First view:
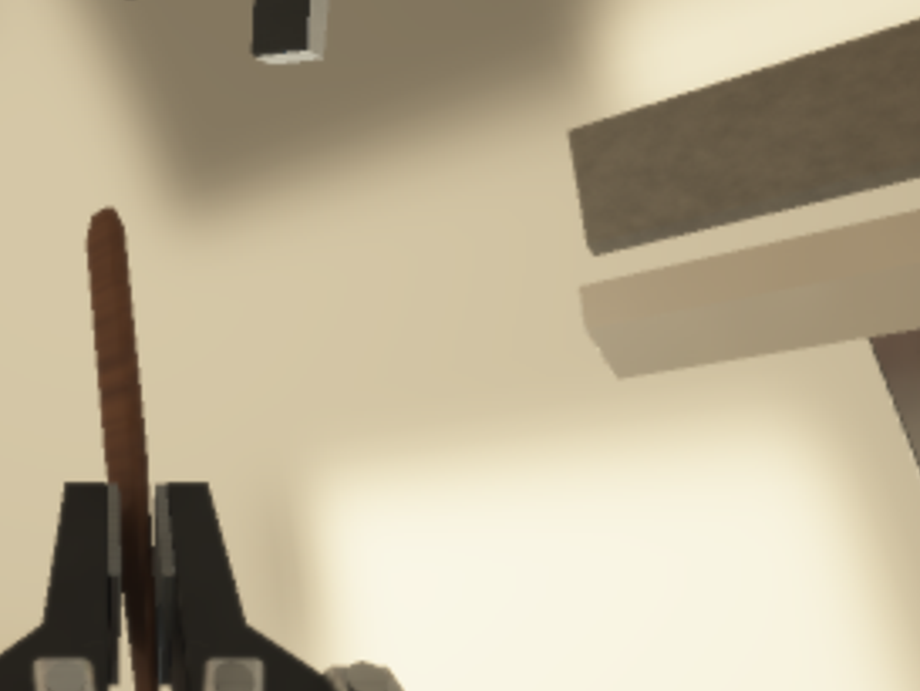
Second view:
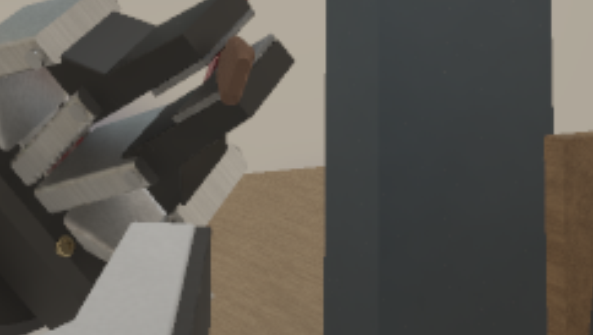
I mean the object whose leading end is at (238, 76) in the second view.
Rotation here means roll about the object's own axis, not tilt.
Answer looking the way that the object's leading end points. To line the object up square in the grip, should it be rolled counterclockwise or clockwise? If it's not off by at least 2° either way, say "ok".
counterclockwise
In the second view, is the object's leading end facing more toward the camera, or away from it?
toward
